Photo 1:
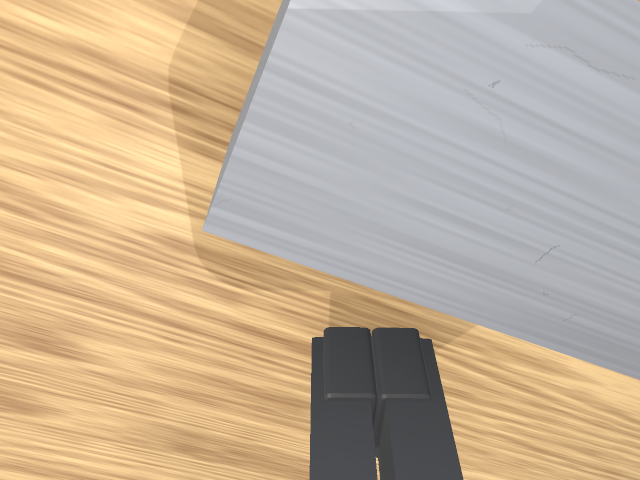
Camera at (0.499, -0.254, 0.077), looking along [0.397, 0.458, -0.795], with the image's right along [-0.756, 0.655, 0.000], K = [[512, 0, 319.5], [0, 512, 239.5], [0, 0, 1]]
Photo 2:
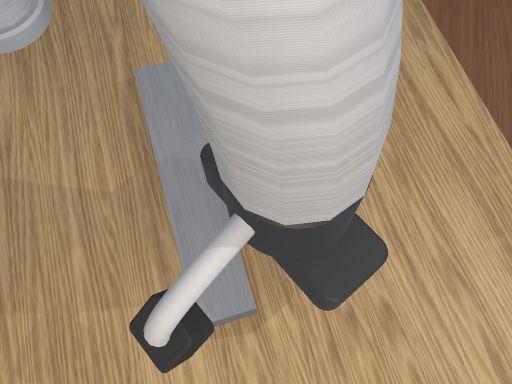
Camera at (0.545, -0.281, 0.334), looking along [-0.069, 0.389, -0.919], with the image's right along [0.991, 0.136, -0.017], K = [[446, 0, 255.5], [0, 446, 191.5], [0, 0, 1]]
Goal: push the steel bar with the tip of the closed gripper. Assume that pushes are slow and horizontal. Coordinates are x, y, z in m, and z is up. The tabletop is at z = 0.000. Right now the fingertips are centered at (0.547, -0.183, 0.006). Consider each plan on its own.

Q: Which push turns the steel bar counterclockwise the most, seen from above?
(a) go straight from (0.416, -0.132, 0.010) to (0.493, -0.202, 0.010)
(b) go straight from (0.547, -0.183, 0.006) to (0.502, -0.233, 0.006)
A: (a)

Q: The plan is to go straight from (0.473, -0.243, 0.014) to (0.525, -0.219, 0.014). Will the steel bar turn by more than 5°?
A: Yes.

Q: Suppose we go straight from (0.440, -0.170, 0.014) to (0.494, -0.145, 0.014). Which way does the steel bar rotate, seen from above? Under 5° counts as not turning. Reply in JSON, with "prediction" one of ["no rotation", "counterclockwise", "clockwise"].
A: {"prediction": "counterclockwise"}

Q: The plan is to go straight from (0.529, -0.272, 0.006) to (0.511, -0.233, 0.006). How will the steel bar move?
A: It slides along with almost no turn.

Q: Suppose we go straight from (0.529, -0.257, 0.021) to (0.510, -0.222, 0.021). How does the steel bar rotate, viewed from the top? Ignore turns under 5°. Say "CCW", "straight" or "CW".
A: straight
